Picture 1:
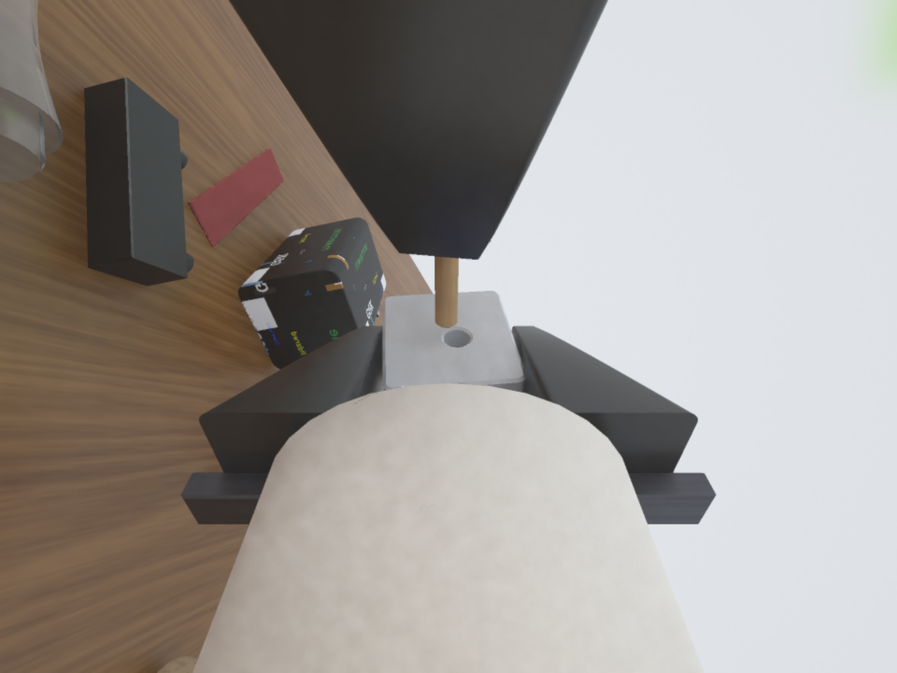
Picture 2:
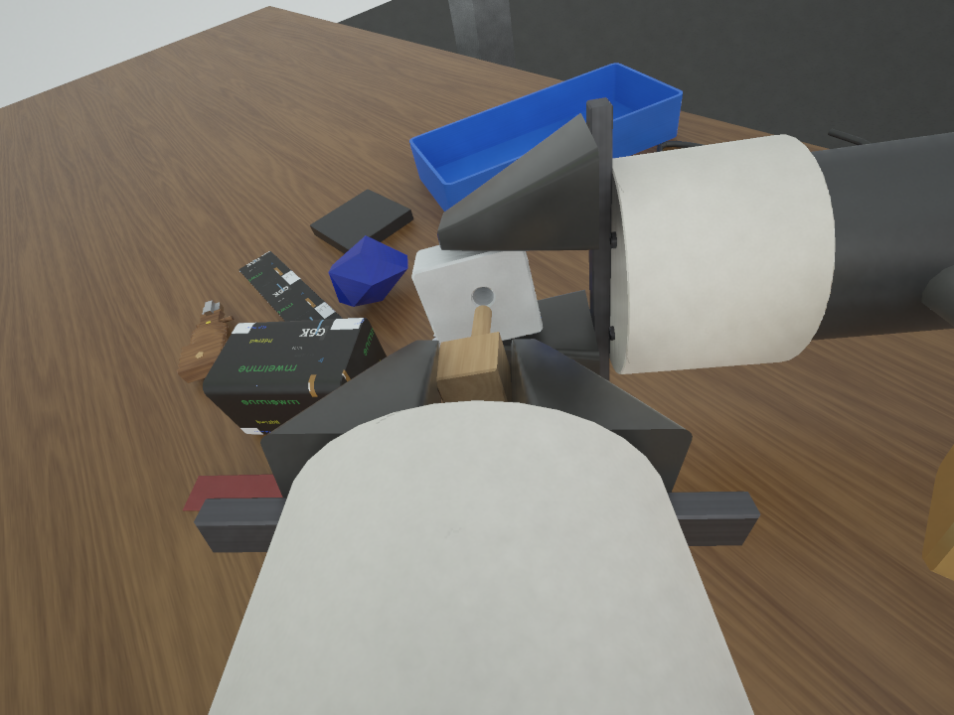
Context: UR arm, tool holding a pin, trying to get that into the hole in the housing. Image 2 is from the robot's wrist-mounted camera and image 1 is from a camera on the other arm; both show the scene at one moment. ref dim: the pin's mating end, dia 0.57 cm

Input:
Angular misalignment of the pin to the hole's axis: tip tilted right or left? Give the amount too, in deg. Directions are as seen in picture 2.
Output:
5 degrees right

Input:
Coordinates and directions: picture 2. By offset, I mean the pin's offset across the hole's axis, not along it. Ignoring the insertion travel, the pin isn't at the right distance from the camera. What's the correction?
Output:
Bring it closer to the camera.

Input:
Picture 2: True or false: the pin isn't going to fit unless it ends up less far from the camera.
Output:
True

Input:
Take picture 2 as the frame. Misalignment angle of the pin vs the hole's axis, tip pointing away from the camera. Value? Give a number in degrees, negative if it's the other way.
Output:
-1
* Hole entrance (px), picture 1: [457, 336]
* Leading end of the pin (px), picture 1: [446, 323]
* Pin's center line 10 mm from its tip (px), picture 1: [446, 288]
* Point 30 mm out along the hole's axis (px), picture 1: [459, 231]
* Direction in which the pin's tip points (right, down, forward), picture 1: [-0.01, 0.81, 0.59]
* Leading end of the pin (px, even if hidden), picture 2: [483, 311]
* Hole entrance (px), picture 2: [483, 297]
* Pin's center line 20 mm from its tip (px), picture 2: [479, 348]
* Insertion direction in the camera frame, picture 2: [-0.01, -0.61, 0.80]
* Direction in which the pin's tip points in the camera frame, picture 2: [0.07, -0.61, 0.79]
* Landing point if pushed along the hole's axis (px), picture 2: [483, 305]
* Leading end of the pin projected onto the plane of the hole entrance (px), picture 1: [446, 335]

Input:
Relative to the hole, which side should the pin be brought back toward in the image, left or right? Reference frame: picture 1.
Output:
Right

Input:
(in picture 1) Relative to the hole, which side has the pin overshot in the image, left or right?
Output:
Left
